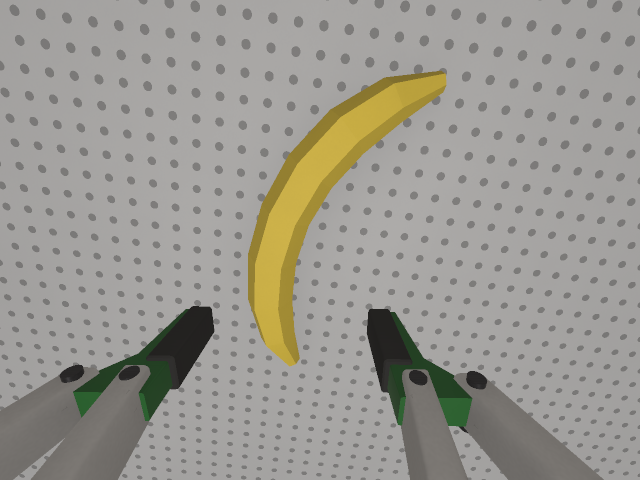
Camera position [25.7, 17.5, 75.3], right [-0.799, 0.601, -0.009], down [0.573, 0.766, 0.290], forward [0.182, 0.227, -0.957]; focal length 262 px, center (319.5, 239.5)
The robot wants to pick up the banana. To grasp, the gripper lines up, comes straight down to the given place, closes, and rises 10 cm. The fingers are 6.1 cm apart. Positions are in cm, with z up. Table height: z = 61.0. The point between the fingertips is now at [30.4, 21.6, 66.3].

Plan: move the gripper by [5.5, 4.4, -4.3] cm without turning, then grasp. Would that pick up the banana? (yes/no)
no
